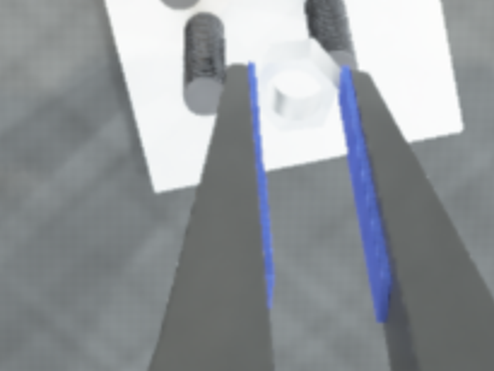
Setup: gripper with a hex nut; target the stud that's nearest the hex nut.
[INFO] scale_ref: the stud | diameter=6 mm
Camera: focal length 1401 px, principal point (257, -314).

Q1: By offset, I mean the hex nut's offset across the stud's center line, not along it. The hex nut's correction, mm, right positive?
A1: 4.9 mm
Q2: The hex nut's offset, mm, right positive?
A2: -4.9 mm
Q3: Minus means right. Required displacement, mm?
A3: -4.9 mm
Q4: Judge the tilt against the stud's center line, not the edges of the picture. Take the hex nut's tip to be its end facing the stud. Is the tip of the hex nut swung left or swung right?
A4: It's swung right.
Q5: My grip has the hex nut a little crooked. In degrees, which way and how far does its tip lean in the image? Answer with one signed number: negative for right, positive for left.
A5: -10°
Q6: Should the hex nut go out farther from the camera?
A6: Yes
